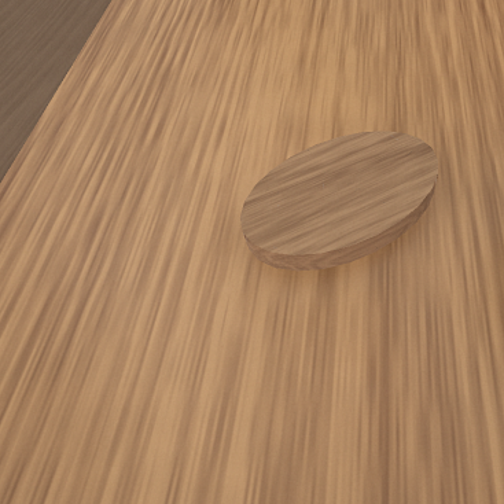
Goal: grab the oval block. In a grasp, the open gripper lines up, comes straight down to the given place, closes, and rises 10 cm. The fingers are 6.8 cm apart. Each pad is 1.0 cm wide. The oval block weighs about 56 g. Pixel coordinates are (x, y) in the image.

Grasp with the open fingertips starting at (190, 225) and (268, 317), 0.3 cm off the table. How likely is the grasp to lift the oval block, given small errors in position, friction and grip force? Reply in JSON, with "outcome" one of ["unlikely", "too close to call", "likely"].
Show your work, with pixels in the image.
Way in: clear.
Between the pads: nothing. They close 0.9 cm to the side of it.
Answer: {"outcome": "unlikely"}
